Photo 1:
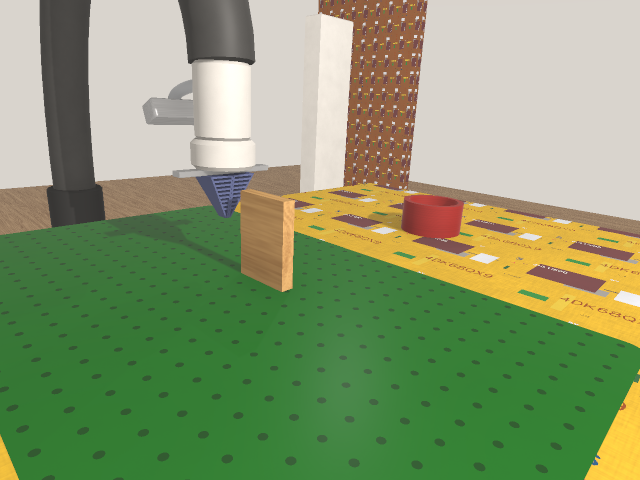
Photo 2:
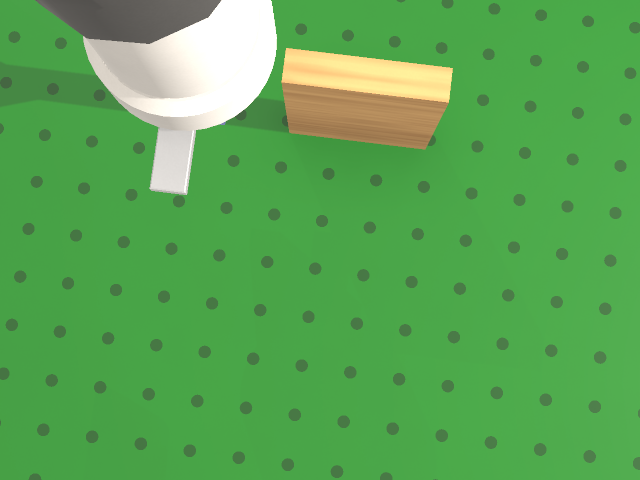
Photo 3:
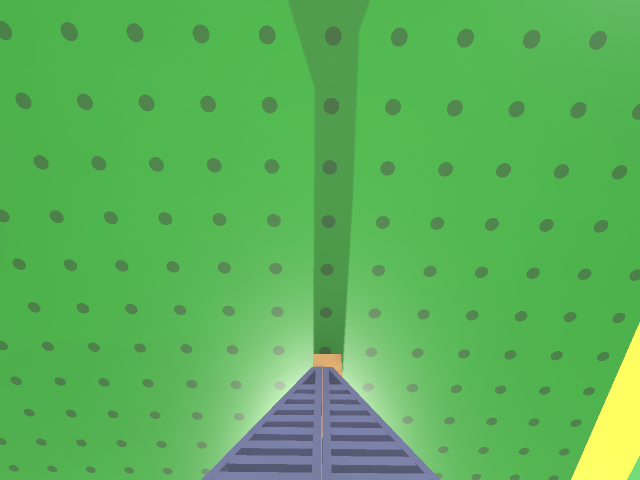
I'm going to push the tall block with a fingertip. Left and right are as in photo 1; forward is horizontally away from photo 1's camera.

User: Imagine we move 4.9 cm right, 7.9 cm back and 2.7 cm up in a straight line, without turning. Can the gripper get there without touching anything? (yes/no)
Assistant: no
